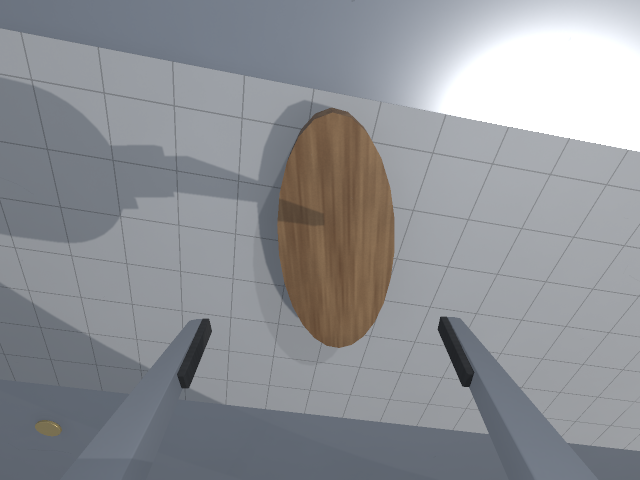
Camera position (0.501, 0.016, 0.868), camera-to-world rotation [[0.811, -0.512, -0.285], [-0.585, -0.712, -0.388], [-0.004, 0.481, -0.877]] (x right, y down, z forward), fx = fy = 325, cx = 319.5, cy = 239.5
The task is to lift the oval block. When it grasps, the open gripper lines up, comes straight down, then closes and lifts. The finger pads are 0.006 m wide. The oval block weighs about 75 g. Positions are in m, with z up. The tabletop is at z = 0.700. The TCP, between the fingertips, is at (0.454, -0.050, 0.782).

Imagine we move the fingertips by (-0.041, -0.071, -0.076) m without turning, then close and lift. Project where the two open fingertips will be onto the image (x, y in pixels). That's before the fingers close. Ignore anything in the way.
(276, 335) and (394, 334)

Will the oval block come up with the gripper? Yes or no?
No
